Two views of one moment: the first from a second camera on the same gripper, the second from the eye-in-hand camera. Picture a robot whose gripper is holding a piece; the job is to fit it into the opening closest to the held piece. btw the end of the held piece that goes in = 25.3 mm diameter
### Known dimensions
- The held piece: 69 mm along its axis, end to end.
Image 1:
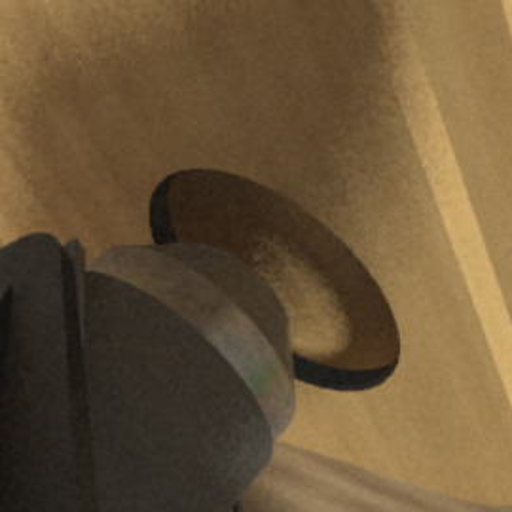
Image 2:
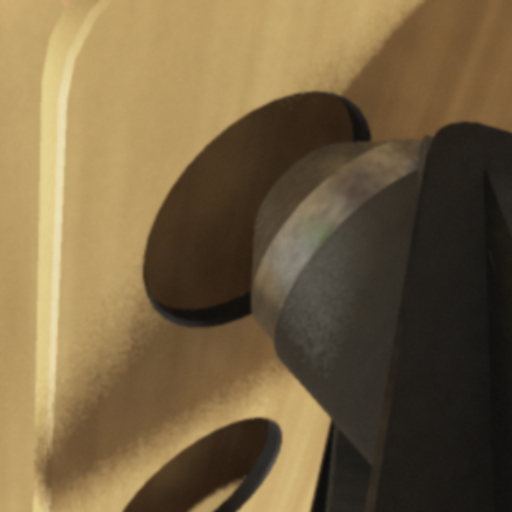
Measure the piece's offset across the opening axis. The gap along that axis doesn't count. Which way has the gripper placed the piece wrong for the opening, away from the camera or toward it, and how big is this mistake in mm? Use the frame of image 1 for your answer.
Away from the camera, 4.7 mm.
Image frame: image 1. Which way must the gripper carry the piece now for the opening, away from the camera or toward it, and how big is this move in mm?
Toward the camera, 4.7 mm.
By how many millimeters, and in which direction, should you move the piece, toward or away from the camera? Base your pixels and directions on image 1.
4.7 mm toward the camera
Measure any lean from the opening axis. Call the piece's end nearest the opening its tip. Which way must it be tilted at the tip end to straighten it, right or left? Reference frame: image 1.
left
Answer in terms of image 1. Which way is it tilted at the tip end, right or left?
right
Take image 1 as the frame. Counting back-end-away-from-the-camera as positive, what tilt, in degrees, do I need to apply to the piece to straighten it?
2 degrees
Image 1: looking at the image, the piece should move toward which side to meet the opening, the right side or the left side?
the right side
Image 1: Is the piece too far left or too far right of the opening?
left
